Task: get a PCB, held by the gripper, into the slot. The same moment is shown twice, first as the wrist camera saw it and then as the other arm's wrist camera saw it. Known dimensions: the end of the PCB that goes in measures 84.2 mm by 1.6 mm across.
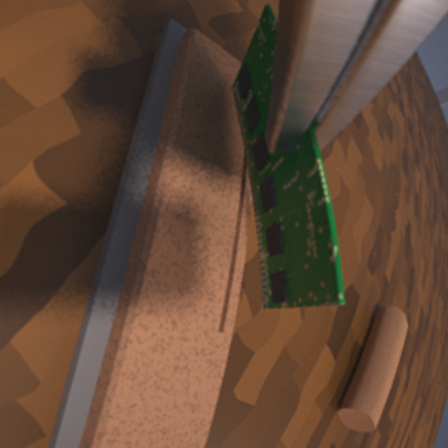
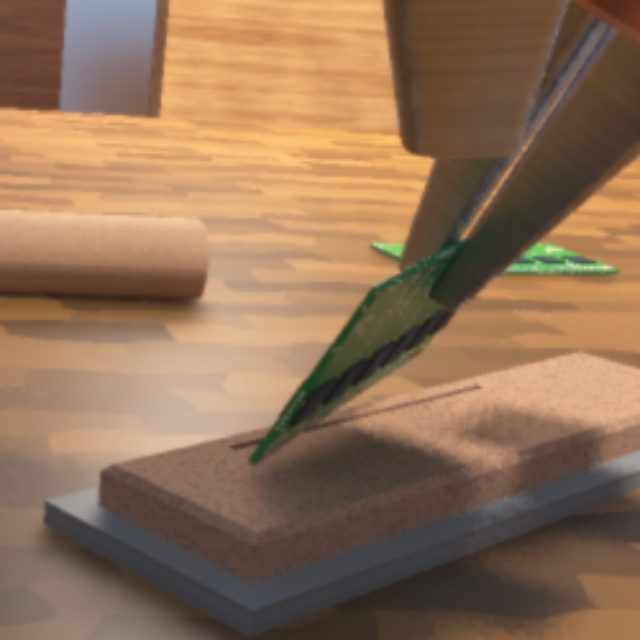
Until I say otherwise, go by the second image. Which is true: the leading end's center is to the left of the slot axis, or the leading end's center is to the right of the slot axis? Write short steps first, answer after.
Leading end at [343, 401], slot at [366, 414]
Gap along the axis ≈ 4.1 mm
Pushed straight in, it lands at [341, 419]
Its miss has a component of 24.8 px to the left
Scale that way ≈ 4.67 px/mm
Offset = 24.8 / 4.67 = 5.3 mm
=> left
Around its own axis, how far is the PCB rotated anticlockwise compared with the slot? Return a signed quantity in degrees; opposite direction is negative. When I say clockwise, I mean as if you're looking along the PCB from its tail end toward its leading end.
17
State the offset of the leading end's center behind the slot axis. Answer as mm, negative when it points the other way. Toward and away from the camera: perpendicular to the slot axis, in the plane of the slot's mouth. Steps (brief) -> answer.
The second image: leading end at [343, 401], slot at [366, 414]
The first image: leading end at [252, 186], slot at [240, 209]
Let g be the gap along the axis, d the offset away from the second image's camera, and s the offset to the right in the second image
s ≈ -5.3 mm
In the second image it looks 2.1 mm out along the axis: 0.95 g + 0.3 d = 2.1
In the first image it looks -6.5 mm across the axis (down is positive): 1.0 d + 0.09 s = -6.5
Solving: g = 4.1 mm, d = -6.0 mm
=> -6.0
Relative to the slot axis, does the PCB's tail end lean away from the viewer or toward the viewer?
toward
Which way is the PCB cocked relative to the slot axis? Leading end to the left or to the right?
left
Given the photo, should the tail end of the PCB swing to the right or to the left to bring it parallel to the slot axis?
left
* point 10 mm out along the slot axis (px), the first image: [262, 202]
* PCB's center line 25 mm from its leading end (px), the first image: [280, 156]
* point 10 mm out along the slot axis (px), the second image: [372, 370]
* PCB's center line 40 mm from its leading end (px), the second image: [449, 260]
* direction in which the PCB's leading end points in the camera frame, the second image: [-0.46, 0.71, 0.53]
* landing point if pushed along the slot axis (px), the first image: [243, 189]
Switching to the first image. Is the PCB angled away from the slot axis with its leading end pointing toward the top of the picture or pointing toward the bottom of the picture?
down
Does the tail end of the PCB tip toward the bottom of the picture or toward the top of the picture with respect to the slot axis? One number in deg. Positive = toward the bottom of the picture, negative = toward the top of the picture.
-12
